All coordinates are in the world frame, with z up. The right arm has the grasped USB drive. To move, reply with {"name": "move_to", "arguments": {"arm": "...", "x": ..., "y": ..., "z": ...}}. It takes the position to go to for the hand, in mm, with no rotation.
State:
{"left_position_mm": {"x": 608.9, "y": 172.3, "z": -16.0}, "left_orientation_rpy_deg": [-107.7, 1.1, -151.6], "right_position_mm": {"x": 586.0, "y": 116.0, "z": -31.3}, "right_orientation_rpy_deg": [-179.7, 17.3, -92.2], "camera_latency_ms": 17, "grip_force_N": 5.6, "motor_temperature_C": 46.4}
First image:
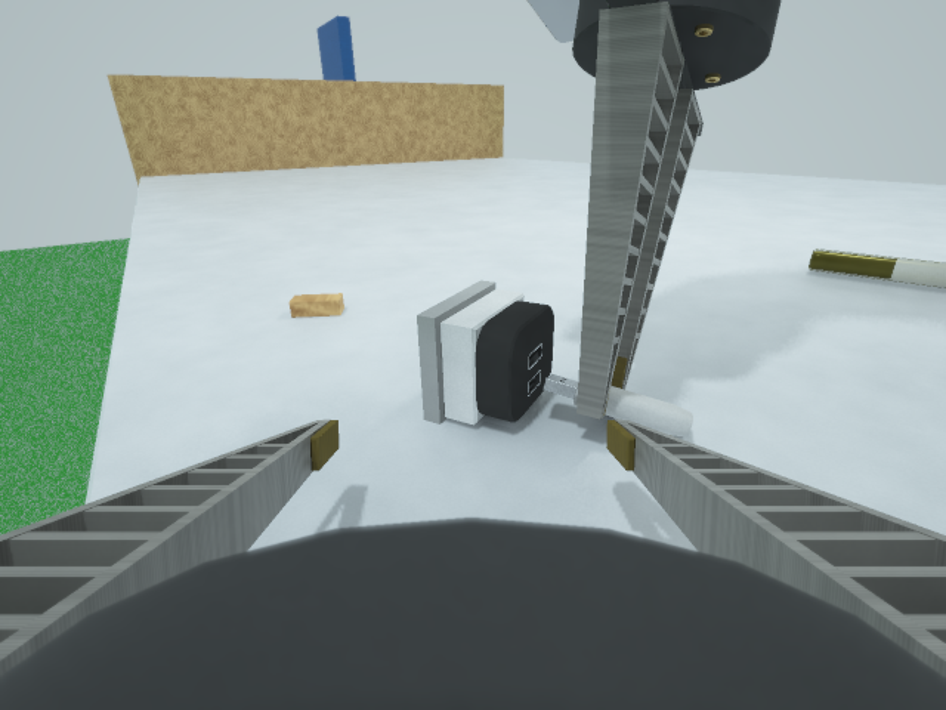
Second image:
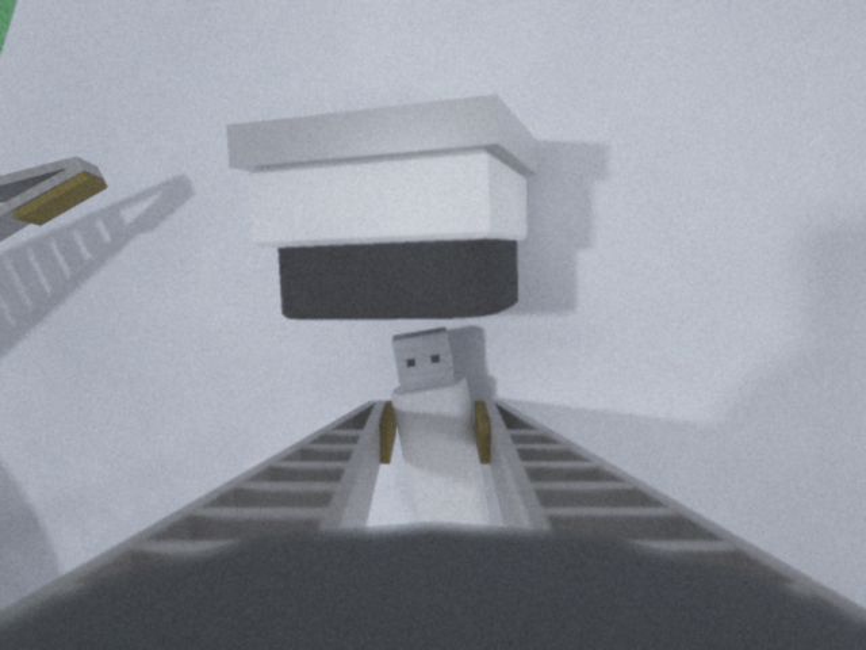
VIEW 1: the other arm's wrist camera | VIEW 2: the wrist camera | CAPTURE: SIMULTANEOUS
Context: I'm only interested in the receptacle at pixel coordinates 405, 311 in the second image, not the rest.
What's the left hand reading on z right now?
-16.0 mm
